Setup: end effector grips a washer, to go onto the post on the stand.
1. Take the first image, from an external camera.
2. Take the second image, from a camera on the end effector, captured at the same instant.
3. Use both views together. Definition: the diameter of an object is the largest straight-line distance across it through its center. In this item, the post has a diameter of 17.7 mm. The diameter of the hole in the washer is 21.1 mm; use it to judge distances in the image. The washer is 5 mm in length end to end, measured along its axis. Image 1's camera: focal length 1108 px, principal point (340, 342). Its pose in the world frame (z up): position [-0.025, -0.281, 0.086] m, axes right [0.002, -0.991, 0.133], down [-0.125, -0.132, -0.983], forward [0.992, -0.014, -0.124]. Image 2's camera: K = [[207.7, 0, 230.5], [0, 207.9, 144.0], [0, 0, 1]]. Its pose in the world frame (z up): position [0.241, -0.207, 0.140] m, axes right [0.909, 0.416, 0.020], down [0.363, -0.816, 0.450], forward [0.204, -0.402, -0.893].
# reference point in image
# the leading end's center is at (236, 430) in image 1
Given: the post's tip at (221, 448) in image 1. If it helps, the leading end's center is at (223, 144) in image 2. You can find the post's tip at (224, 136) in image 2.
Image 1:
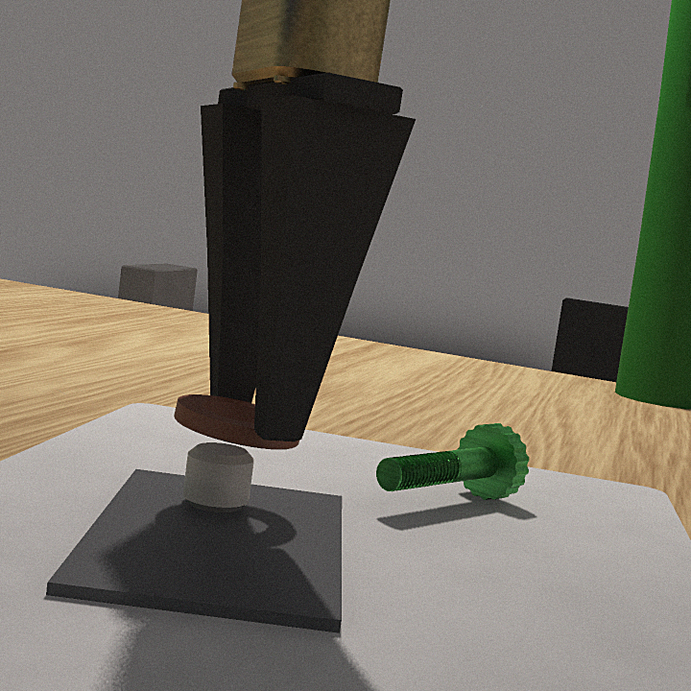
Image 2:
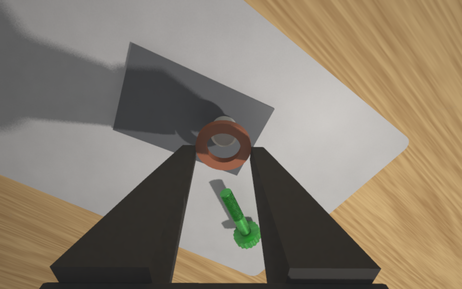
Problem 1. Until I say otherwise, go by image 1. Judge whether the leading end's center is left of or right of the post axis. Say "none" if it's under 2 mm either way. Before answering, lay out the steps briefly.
Leading end at (236, 430), post at (221, 448)
Gap along the axis ≈ 5.3 mm
Pushed straight on, it lands at (234, 449)
Its miss has a component of 12.1 px right
Scale that way ≈ 3.78 px/mm
Offset = 12.1 / 3.78 = 3.2 mm
=> right

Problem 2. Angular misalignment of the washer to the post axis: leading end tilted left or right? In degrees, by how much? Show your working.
Leading end at (236, 430)
10 mm back along its center line: (245, 393)
If it were straight, that would be at (241, 393)
The difference has a component of 4.0 px right
At about 3.79 px/mm, that's 4.0 / 3.79 = 1.1 mm
Its rear end leans asin(1.1 / 10) = 6° that way, so its leading end points left
=> left, 6°
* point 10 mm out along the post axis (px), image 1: (226, 412)
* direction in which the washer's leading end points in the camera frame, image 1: [-0.24, 0.96, 0.11]
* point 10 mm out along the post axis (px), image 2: (224, 142)
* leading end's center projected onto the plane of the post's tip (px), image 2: (223, 140)
